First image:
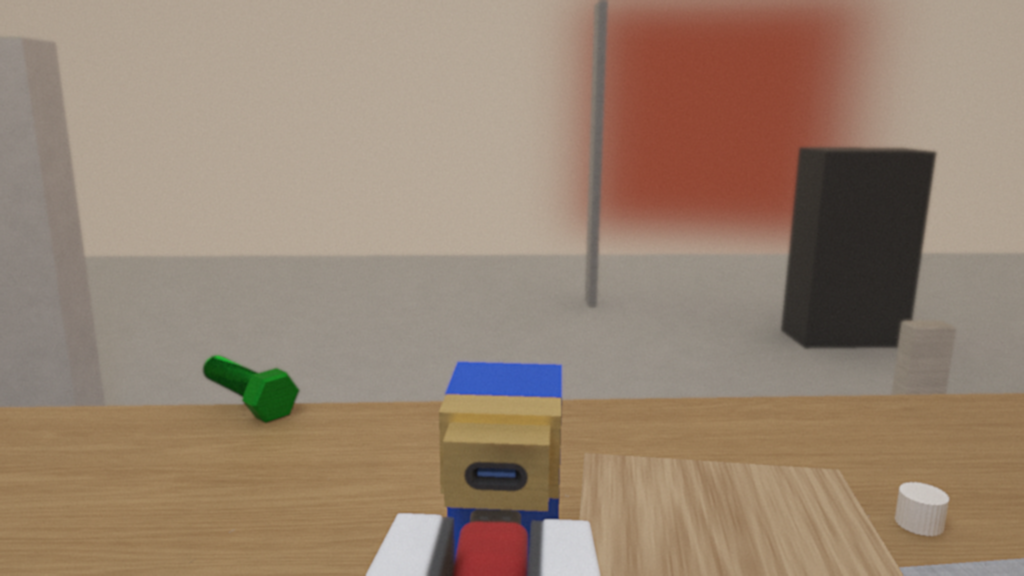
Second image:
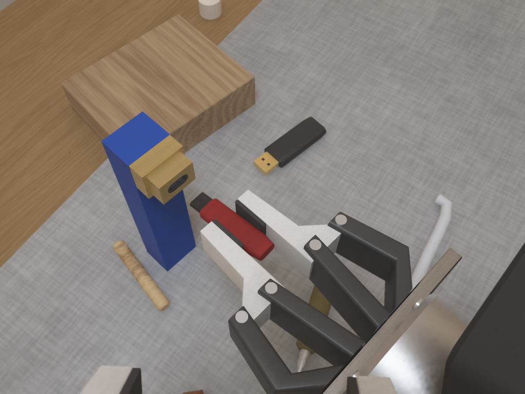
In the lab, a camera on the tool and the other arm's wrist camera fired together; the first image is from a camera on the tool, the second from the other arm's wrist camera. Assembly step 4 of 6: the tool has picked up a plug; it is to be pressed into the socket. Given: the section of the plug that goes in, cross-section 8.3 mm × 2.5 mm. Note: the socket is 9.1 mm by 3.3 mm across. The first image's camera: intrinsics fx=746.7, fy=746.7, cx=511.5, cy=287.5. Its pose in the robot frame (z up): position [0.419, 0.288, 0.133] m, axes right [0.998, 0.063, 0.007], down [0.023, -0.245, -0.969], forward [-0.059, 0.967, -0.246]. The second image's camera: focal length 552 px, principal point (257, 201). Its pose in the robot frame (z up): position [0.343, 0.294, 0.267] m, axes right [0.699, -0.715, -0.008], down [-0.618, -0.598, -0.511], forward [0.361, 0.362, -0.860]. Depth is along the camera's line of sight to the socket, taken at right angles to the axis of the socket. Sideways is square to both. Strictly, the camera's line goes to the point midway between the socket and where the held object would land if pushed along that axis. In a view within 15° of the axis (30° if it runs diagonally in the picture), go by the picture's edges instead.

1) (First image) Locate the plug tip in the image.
(496, 516)
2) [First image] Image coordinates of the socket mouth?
(496, 476)
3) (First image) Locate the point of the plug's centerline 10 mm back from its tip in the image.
(493, 546)
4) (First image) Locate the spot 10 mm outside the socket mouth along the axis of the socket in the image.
(490, 506)
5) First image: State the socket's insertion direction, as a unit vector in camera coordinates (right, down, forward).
[0.06, -0.25, 0.97]
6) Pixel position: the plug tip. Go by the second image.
(196, 198)
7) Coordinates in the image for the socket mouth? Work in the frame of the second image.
(178, 183)
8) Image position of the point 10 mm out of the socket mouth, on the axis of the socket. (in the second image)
(193, 197)
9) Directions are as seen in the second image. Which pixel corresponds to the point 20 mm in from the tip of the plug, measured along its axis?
(230, 224)
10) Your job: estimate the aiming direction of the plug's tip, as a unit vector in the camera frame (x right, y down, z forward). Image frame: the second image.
[-0.74, -0.53, 0.42]
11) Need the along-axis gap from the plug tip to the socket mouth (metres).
0.0105 m
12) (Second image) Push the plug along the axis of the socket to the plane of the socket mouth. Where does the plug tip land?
(180, 184)
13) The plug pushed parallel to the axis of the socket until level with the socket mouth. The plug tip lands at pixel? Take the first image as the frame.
(500, 484)
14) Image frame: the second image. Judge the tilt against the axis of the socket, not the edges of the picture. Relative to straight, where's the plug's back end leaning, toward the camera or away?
It's leaning toward the camera.
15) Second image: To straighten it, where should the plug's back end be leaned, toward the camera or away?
It should be leaned away from the camera.
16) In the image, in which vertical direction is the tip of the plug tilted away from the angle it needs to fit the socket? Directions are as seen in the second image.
Down
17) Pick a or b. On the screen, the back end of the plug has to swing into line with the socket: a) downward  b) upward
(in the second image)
a
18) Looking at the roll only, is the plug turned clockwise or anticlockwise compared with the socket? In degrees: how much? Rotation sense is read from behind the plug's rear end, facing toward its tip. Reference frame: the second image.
0°
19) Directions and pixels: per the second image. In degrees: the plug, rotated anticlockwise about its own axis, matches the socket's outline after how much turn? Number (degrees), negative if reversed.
0
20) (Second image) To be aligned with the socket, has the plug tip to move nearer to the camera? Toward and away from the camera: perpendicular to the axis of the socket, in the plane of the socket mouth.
Yes
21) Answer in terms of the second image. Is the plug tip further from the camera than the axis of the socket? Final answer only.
Yes
